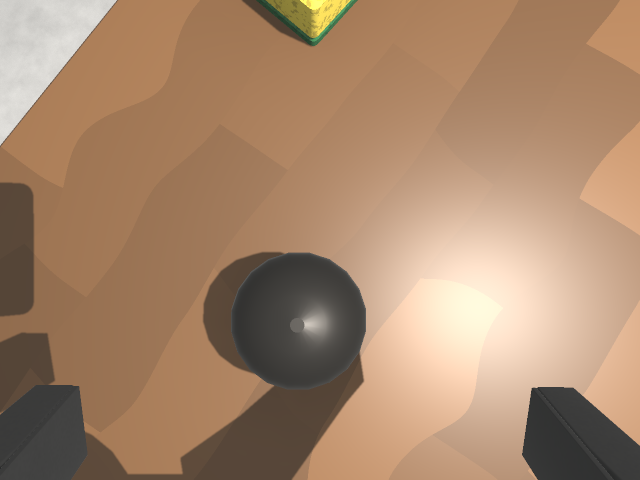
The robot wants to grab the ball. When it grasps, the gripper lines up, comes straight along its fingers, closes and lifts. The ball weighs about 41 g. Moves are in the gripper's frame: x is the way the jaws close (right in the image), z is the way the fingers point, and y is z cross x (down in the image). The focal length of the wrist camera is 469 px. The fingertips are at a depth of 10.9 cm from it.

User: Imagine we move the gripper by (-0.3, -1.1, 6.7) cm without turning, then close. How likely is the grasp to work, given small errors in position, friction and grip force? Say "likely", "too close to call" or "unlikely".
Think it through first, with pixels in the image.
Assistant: Open fingertips: (159, 279) and (441, 282)
Their height above the table: 3.3 cm
Way in: clear.
The fingers overlap it by 2.2 cm from their tips.
Width at the pads: 4.7 cm
Once gripped, the pads press on it about 20° from head-on.
Weight: about 41 g
Center of mass: (298, 319)
The pads can hold that.
Answer: likely

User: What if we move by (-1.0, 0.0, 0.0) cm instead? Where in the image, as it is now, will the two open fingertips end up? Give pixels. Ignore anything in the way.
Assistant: (38, 420) and (482, 421)

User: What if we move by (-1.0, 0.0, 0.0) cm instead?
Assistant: (39, 421) and (485, 422)

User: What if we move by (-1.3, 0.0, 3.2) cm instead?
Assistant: (91, 353) and (438, 355)

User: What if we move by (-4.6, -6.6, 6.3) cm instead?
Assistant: (9, 119) and (328, 125)
